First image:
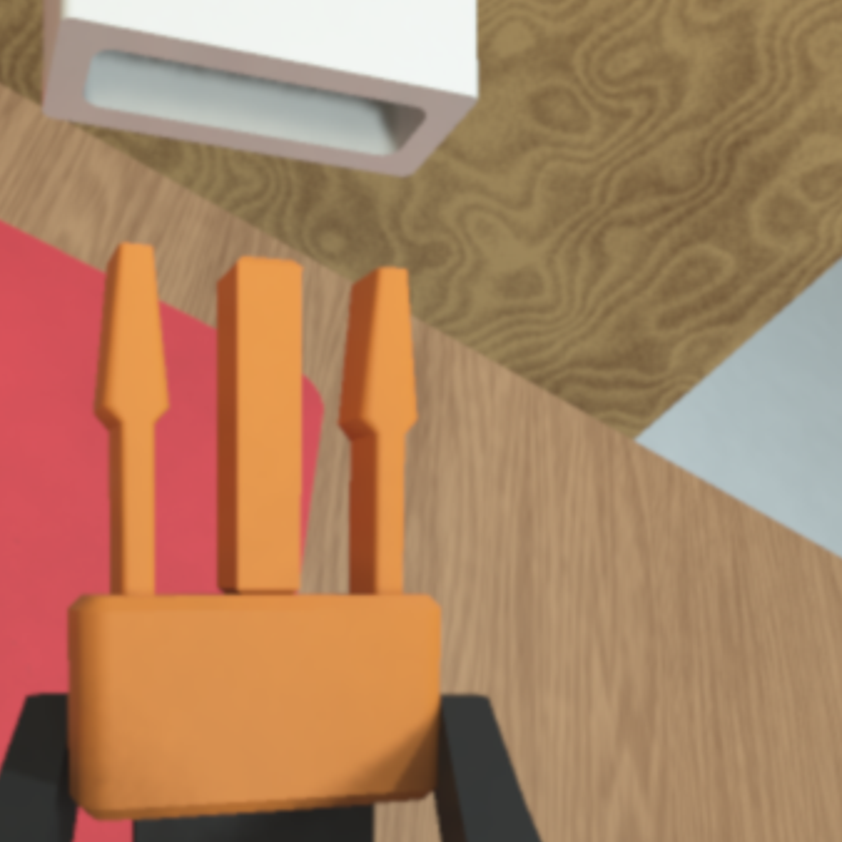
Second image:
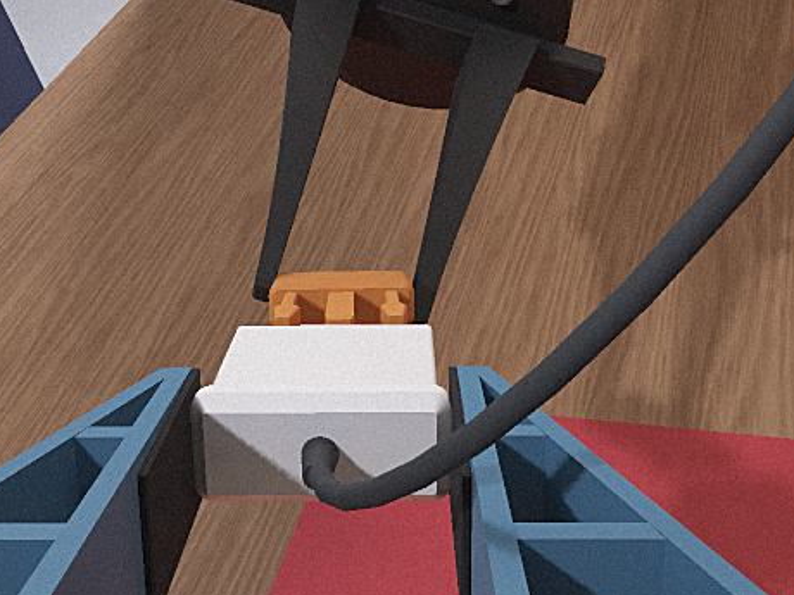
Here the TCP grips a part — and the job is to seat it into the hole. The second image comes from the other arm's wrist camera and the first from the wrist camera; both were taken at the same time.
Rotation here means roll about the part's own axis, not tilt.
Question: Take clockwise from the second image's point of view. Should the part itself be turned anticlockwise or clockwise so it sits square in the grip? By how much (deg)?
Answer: 17° clockwise

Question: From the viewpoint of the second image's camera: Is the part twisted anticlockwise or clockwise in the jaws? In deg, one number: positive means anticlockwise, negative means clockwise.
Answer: 17
